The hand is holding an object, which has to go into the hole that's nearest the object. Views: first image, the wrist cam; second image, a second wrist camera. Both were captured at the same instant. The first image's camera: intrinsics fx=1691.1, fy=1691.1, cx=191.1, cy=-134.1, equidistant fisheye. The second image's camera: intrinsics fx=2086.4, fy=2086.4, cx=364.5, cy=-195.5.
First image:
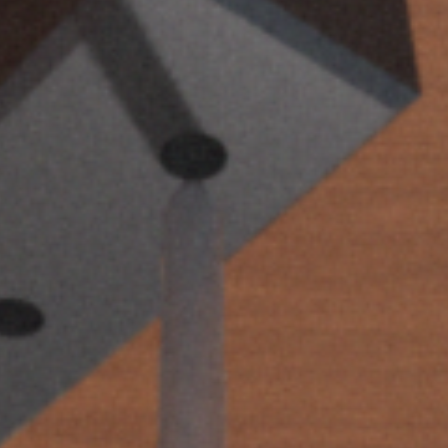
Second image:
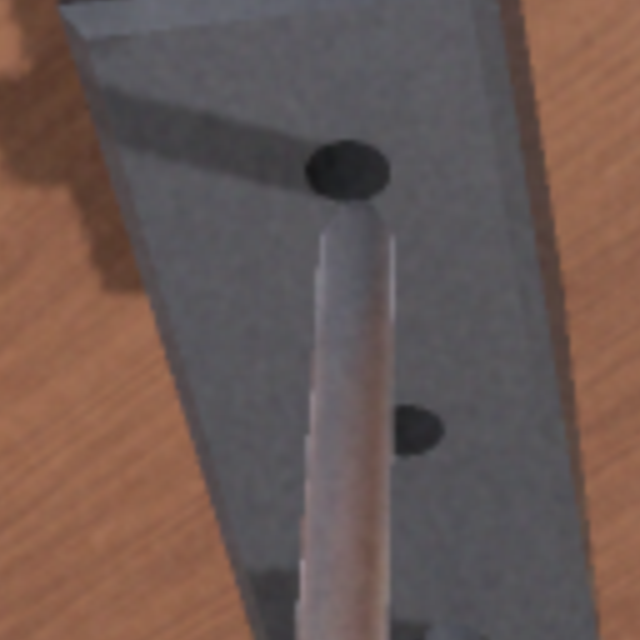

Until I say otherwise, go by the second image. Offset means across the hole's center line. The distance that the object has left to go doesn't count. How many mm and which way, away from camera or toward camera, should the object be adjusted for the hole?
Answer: 1 mm toward the camera.

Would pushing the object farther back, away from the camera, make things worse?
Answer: Yes

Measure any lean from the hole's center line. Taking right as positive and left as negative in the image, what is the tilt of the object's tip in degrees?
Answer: 1.6°

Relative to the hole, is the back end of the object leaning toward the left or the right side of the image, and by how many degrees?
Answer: Toward the left side, 1.6 degrees

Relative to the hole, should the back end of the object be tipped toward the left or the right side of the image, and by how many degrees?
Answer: Toward the right side, 1.6 degrees

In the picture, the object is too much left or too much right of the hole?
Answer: Too much right
